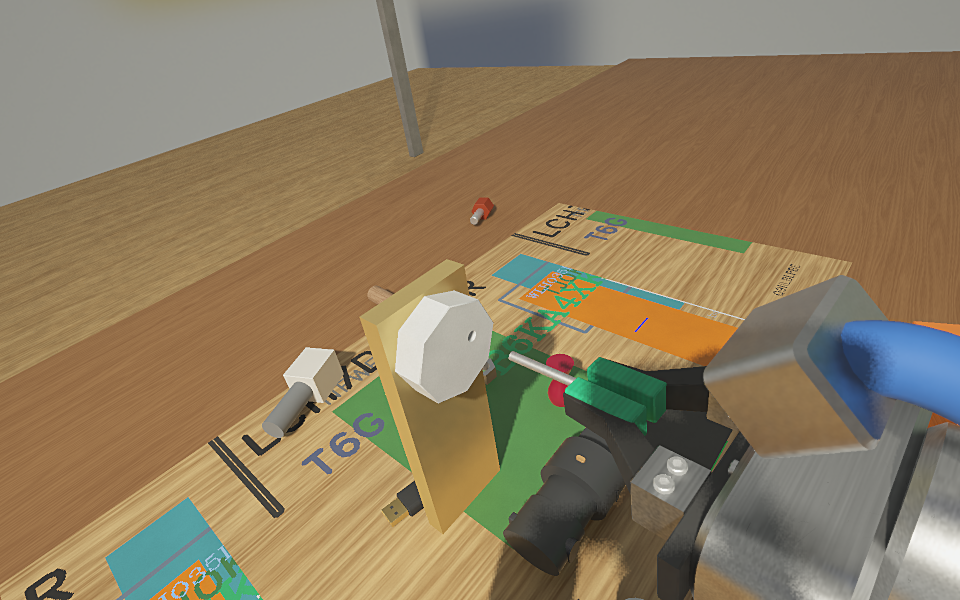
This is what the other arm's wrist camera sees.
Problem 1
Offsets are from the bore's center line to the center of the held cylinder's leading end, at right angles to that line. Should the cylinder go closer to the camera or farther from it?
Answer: Closer
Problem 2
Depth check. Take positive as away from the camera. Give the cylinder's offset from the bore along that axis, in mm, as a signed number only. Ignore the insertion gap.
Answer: +3.7
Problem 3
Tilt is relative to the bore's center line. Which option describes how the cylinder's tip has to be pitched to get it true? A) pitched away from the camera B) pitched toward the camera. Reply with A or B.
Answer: A
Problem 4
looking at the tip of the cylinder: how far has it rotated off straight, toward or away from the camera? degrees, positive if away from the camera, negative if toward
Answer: -6°
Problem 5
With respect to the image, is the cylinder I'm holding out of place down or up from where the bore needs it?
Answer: down
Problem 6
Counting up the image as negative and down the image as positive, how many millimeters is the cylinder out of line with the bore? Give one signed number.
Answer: +0.8 mm
